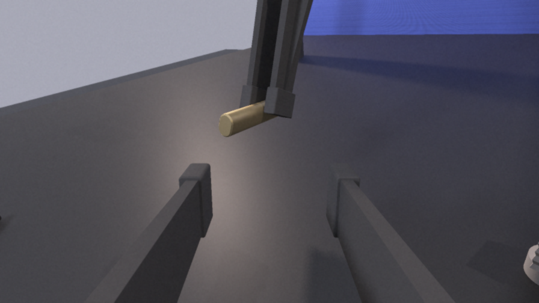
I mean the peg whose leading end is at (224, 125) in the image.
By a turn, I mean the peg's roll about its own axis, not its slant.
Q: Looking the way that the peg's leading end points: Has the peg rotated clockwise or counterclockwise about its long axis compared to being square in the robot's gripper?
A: Counterclockwise
